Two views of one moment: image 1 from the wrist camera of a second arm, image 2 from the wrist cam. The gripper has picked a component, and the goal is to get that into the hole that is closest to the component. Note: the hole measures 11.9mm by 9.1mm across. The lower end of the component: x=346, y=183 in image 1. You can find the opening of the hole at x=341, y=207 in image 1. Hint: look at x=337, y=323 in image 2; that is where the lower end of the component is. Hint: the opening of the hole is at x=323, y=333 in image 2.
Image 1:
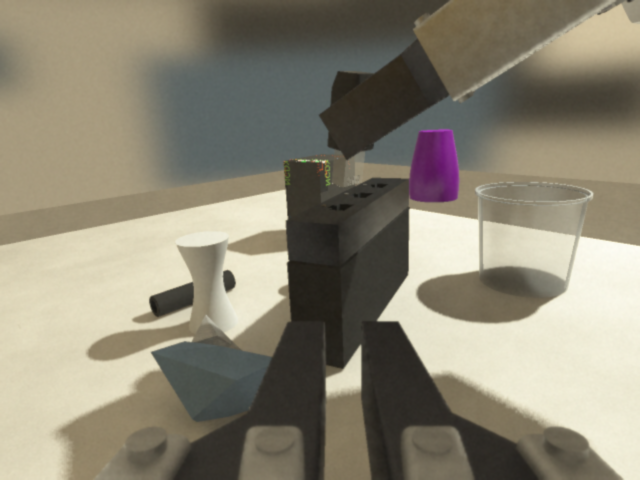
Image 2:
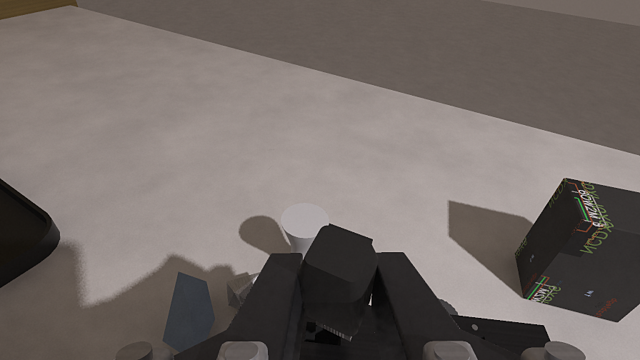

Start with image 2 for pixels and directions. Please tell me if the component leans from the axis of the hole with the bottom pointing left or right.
Right
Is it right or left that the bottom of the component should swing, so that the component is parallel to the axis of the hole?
Left
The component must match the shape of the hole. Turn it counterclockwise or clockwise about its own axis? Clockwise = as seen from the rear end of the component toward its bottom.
Counterclockwise
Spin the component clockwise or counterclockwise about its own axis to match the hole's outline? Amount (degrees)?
Counterclockwise, 21 degrees
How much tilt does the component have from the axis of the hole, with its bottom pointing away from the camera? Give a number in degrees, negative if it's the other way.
9
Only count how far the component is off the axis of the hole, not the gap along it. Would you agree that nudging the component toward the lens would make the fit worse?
Yes
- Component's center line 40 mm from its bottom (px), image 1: x=356, y=83
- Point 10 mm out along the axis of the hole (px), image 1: x=341, y=183
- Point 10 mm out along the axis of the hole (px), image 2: x=325, y=318
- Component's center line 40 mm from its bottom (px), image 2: x=338, y=261
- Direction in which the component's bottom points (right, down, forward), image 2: [0.03, 0.66, 0.75]
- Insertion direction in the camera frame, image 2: [-0.06, 0.77, 0.64]
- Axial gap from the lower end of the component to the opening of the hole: 9 mm
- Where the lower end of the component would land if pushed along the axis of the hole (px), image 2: x=334, y=337
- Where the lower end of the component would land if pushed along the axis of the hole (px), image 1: x=347, y=205
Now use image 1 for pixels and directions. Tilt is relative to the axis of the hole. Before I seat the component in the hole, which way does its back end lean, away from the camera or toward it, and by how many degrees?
Toward the camera, by 7 degrees.
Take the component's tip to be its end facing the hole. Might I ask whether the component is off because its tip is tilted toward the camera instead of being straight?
No
